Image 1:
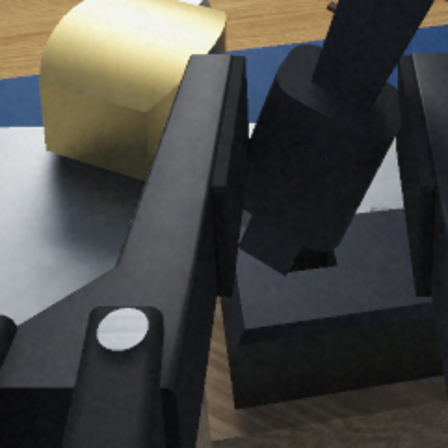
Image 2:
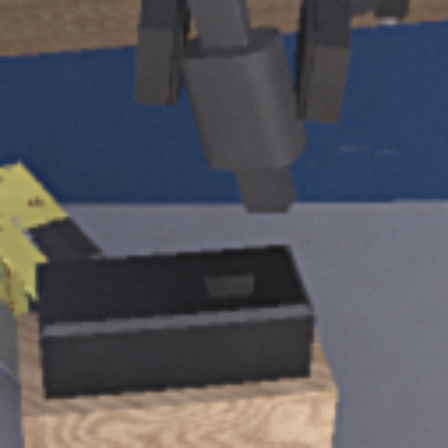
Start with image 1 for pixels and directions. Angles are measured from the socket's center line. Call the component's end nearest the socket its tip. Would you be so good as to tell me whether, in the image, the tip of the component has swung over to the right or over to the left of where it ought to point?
It has swung 15° over to the left.
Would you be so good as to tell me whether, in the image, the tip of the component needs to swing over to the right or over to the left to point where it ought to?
It needs to swing 15° over to the right.
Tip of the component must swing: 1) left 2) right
2
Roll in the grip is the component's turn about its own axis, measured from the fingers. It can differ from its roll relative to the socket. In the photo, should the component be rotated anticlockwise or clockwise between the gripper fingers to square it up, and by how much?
It should be rotated 21° anticlockwise between the fingers.
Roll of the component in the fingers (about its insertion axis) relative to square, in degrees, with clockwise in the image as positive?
21°
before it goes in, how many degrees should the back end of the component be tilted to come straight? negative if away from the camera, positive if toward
-3°
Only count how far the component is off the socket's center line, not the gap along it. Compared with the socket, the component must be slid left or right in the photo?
Right
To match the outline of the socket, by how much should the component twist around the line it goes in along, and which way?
Anticlockwise, 33°.
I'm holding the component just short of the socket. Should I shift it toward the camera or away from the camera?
I should shift it away from the camera.
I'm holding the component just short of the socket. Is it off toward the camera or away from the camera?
It's off toward the camera.
